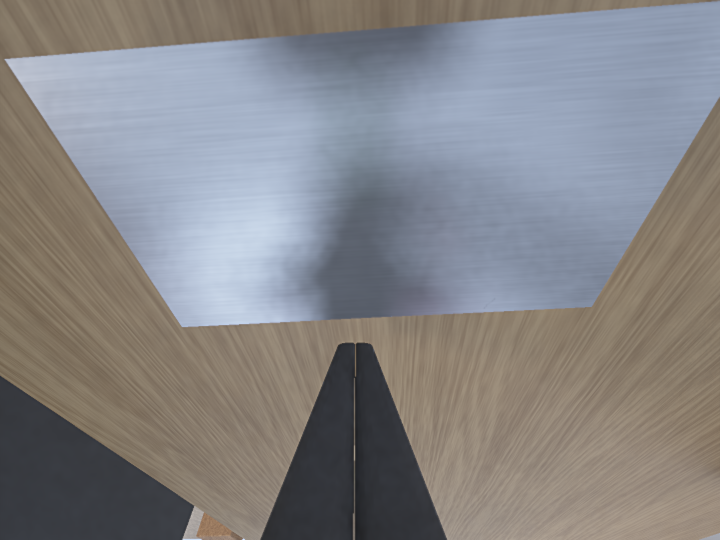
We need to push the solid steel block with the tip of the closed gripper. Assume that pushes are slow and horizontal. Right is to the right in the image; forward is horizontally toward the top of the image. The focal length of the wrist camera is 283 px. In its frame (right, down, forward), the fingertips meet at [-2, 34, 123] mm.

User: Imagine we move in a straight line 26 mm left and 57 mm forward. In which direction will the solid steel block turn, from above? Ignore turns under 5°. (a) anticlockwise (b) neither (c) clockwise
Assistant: c

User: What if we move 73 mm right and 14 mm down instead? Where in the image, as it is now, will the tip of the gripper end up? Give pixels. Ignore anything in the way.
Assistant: [507, 322]
